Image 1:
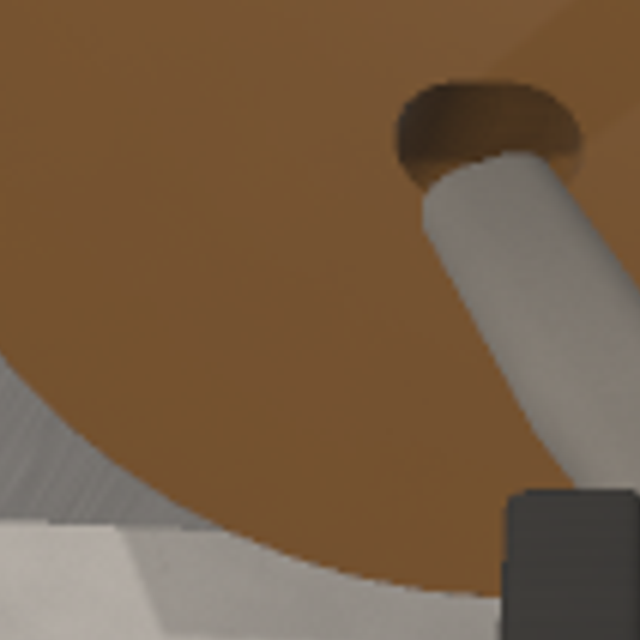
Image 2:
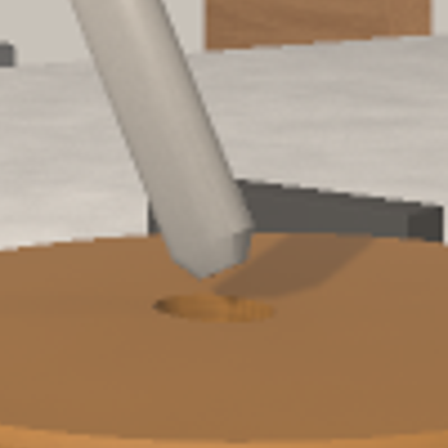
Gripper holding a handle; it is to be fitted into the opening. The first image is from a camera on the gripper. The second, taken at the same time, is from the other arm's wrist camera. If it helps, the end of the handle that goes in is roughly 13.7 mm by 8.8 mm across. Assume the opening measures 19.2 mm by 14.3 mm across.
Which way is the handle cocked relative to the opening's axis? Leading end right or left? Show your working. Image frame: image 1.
Leading end at (480, 187)
30 mm back along its center line: (563, 319)
If it were straight, that would be at (419, 363)
The difference has a component of 120.7 px right
At about 11.61 px/mm, that's 120.7 / 11.61 = 10.4 mm
Its rear end leans asin(10.4 / 30) = 20° that way, so its leading end points left
Final answer: Left
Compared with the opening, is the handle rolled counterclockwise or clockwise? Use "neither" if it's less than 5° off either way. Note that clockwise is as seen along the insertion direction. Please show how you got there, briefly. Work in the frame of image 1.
Across its leading end, its midline runs from (440, 200) to (519, 174)
Matched to the opening, that would run from (439, 194) to (520, 180)
So it's rolled about 9° counterclockwise
Final answer: Counterclockwise
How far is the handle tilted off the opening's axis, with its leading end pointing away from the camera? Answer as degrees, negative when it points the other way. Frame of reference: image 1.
15
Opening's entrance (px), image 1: (488, 145)
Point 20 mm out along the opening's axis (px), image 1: (450, 251)
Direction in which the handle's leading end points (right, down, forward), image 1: [-0.31, -0.52, 0.79]
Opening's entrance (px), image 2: (214, 308)
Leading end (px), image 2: (223, 269)
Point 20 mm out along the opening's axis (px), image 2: (212, 169)
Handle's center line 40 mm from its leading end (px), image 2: (121, 14)
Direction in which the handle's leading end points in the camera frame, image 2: [0.36, 0.92, -0.15]
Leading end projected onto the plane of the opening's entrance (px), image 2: (223, 306)
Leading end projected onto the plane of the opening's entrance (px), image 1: (489, 160)
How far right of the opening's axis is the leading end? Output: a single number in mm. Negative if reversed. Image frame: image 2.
1.3
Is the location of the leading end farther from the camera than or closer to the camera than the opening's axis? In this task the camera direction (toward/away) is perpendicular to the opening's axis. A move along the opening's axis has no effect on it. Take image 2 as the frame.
Farther
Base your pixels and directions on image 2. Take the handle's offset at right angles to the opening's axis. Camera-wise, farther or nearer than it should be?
Farther
